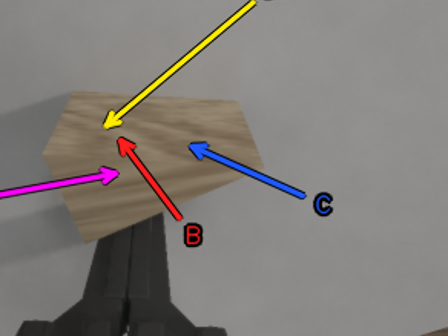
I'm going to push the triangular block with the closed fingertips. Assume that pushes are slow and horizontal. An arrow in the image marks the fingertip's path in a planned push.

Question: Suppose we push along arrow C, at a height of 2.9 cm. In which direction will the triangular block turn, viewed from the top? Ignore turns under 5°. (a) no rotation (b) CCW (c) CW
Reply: b
